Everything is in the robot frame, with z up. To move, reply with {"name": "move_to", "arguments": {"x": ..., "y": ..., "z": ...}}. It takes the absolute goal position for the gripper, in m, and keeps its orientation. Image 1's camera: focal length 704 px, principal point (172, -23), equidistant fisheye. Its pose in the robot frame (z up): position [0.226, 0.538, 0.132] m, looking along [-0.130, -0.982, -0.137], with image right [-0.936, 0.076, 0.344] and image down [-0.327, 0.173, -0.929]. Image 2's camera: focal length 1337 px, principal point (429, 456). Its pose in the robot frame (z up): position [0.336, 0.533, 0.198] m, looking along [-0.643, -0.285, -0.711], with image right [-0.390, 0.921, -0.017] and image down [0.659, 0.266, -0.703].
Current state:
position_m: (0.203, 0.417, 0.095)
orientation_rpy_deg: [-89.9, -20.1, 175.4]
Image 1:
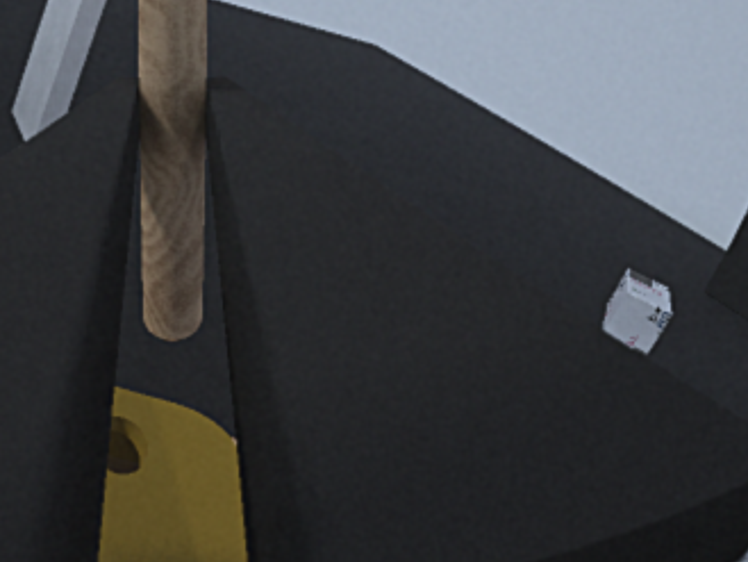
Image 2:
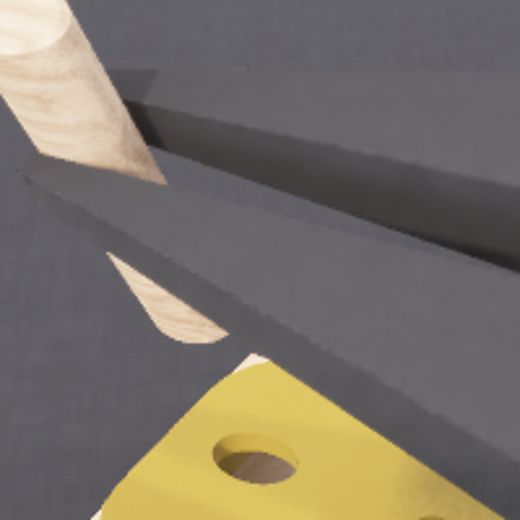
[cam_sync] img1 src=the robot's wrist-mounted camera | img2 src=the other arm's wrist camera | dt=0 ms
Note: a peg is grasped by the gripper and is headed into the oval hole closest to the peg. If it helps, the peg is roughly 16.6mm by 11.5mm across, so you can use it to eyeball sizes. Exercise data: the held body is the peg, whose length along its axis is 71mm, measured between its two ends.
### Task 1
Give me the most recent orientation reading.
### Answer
[-89.9, -20.1, 175.4]
